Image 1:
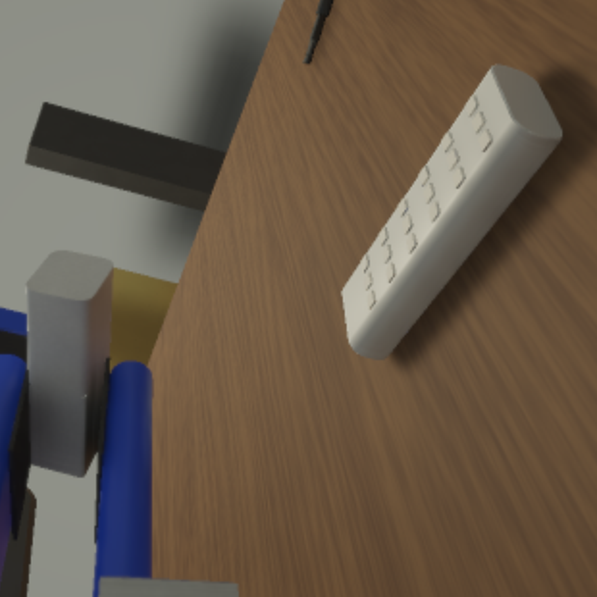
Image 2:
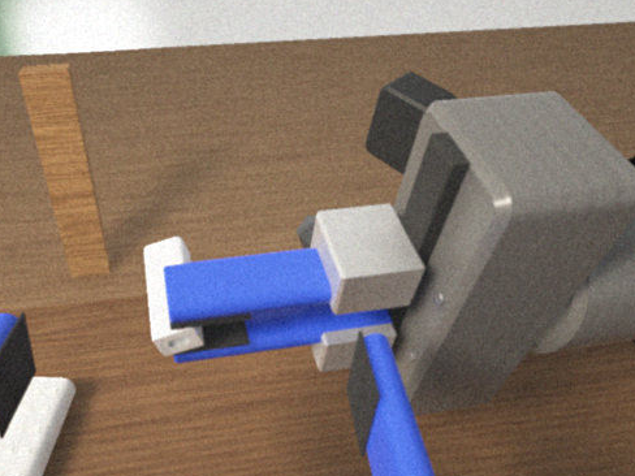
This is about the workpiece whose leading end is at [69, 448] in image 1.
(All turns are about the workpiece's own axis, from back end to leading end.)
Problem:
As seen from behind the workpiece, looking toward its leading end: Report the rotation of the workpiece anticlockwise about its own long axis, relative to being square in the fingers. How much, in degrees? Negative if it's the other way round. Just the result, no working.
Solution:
-15.8
